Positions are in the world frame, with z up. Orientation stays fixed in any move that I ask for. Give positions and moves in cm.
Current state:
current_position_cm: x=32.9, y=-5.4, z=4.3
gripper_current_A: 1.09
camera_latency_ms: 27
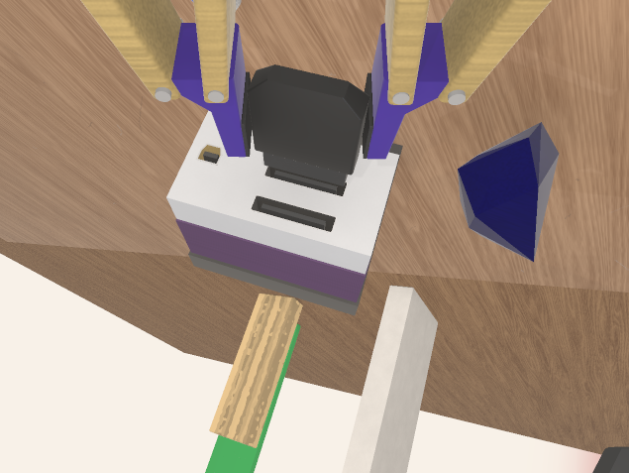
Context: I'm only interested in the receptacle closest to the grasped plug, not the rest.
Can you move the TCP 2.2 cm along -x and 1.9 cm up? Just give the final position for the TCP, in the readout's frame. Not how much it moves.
x=30.7, y=-5.4, z=6.2
